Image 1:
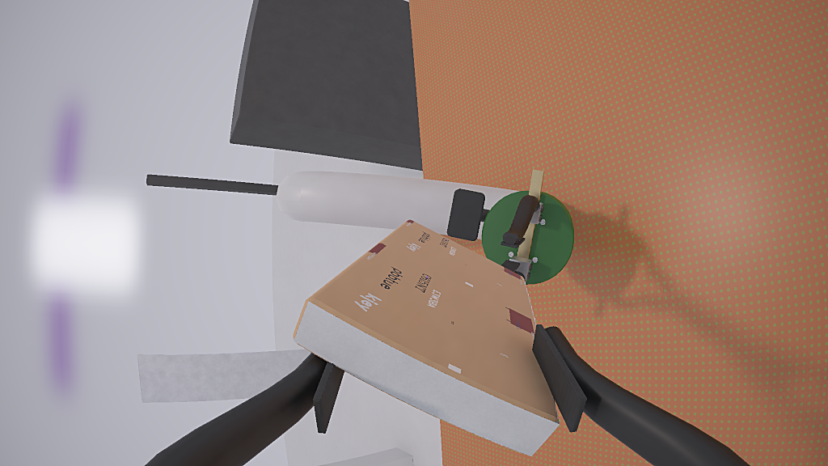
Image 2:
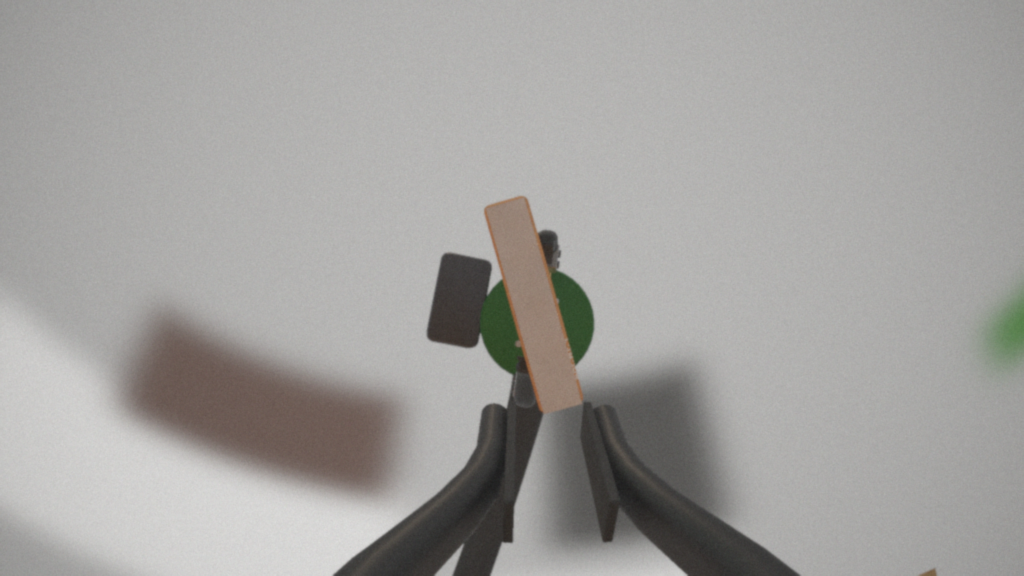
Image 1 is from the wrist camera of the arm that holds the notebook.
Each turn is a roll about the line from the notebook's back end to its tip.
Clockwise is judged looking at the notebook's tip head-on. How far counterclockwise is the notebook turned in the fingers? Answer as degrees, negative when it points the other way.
24
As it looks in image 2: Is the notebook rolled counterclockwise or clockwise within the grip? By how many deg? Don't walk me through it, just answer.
24° counterclockwise
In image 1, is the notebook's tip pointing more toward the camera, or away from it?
Away
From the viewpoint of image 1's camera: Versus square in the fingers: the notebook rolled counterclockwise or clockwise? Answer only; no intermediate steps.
Clockwise
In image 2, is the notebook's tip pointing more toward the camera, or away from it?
Toward
